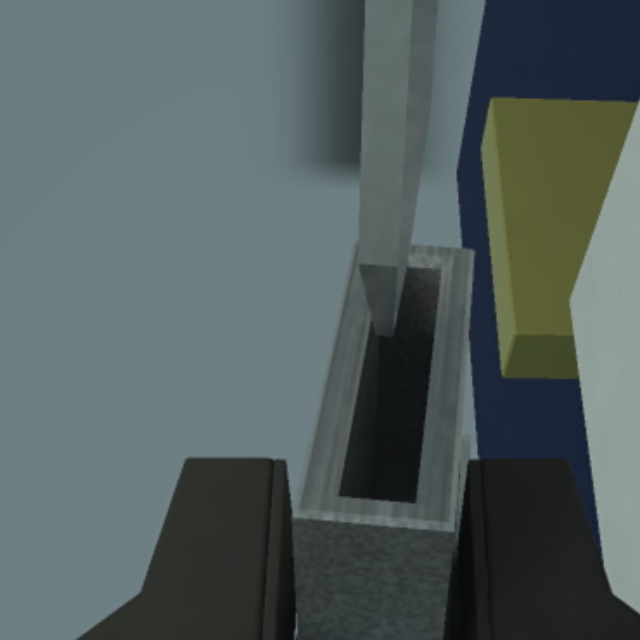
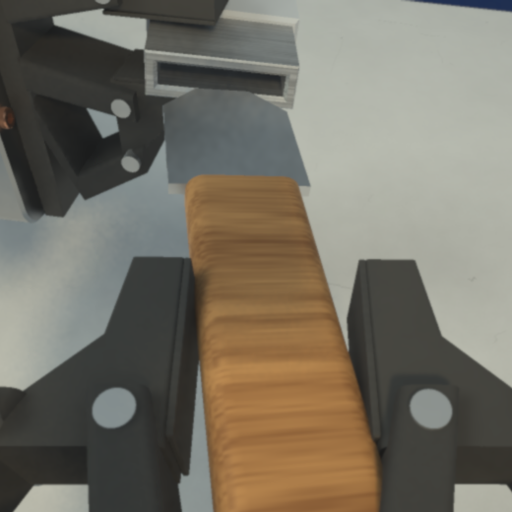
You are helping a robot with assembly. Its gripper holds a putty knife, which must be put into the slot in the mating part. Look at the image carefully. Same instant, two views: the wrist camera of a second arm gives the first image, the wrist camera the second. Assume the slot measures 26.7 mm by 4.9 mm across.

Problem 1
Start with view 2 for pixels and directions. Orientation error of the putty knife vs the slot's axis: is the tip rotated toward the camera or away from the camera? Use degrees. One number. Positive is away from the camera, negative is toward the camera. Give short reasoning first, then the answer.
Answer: If it were straight, the putty knife would be seen about 28° from end-on
It's seen about 29° from end-on
Its tail end leans 29 - 28 = 1° away from the camera, so its tip points toward the camera
Answer: -1
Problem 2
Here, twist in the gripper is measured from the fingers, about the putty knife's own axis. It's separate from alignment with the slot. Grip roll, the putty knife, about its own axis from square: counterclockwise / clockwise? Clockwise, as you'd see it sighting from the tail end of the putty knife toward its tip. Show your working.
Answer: Across its tip, its midline runs from (195, 90) to (248, 93)
Square in the fingers, that would run from (195, 94) to (248, 90)
So it's rolled about 8° clockwise
Answer: Clockwise
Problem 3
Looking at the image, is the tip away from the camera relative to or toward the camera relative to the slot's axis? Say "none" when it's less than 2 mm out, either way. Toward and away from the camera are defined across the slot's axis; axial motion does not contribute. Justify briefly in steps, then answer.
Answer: View 2: tip at (222, 92), slot at (222, 81)
View 1: tip at (392, 295), slot at (396, 360)
Let g be the gap along the axis, d the offset away from view 2's camera, and s the offset to the right in view 2
s ≈ 0.0 mm
In view 2 it looks 2.0 mm out along the axis: 0.46 g + 0.89 d = 2.0
In view 1 it looks 4.2 mm out along the axis: 0.8 g + 0.6 s = 4.2
Solving: g = 5.2 mm, d = -0.5 mm
Answer: none
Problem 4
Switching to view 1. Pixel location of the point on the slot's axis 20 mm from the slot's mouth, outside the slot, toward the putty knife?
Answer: (409, 75)
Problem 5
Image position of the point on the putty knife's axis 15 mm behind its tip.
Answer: (405, 60)
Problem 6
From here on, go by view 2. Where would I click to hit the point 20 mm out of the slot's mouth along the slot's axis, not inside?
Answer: (221, 133)
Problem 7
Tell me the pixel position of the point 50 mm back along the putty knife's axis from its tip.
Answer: (255, 264)
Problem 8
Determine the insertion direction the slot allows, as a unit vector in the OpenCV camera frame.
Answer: [-0.08, -0.73, 0.68]
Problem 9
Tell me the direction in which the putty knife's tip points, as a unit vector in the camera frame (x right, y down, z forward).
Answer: [-0.18, -0.73, 0.66]
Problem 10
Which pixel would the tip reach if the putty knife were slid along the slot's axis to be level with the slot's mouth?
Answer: (222, 79)
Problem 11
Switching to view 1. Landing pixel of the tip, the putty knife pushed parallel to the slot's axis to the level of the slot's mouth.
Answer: (390, 359)
